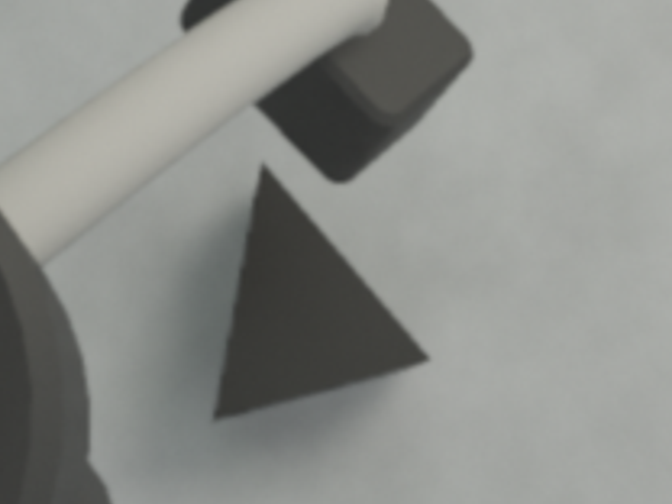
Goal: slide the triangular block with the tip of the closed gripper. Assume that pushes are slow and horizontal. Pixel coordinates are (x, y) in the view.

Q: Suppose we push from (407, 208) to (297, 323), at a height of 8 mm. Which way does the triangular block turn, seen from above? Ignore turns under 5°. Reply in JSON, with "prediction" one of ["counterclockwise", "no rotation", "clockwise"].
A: {"prediction": "no rotation"}
